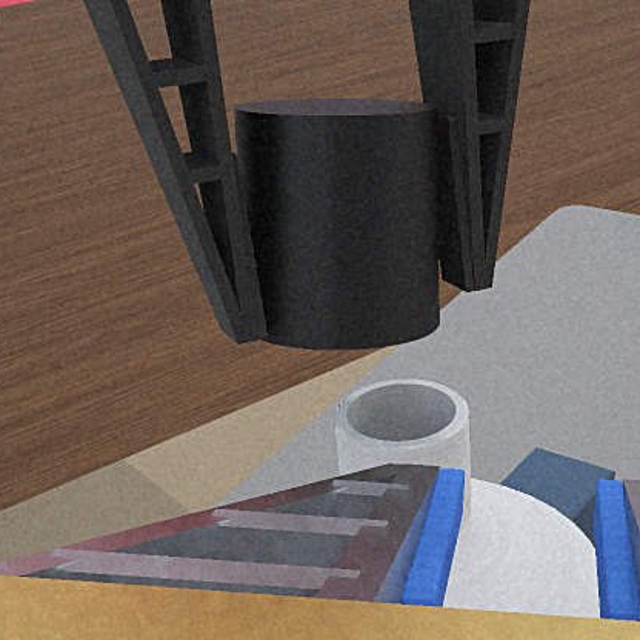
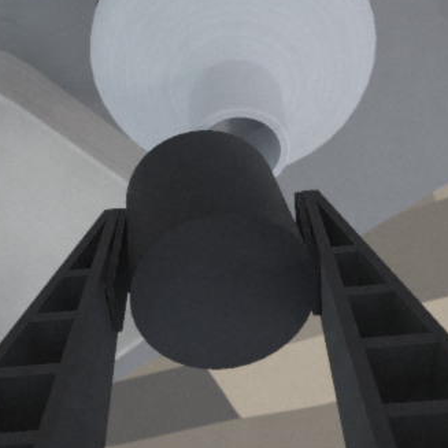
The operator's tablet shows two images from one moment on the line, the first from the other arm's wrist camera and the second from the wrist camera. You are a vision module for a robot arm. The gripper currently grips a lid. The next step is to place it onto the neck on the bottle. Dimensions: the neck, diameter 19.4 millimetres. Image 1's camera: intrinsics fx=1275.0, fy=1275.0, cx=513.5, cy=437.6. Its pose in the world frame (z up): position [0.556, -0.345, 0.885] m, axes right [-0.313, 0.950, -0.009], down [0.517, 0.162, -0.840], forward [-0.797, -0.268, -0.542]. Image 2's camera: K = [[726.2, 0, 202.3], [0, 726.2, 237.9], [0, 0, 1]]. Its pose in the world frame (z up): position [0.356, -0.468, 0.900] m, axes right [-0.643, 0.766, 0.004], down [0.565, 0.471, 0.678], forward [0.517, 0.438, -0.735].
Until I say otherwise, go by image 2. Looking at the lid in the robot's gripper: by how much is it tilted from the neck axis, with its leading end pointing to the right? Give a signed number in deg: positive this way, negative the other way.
-7
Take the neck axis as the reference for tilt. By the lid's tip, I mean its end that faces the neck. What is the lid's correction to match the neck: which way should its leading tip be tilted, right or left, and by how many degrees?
Right, 7 degrees
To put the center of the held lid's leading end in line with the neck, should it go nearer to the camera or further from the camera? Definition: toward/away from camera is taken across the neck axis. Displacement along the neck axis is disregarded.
further
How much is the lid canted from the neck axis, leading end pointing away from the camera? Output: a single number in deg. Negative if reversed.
12
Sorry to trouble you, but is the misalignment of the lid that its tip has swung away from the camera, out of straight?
Yes
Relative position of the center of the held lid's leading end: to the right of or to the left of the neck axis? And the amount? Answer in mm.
left, 7.0 mm
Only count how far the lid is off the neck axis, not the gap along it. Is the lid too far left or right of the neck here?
left
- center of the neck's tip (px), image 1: (401, 411)
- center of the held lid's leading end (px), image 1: (344, 325)
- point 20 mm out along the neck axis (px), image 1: (393, 286)
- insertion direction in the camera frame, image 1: [0.01, 0.84, 0.54]
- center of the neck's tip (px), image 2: (238, 152)
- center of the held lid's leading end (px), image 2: (201, 200)
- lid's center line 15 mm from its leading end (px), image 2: (212, 244)
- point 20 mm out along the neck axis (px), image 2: (243, 222)
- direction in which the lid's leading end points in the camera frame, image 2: [-0.11, -0.50, 0.86]
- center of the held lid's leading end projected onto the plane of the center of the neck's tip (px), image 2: (201, 149)
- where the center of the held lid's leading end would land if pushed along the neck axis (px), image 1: (352, 418)
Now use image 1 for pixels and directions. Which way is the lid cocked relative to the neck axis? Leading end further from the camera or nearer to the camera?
nearer
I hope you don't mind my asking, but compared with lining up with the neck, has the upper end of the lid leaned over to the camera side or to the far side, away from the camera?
Far side
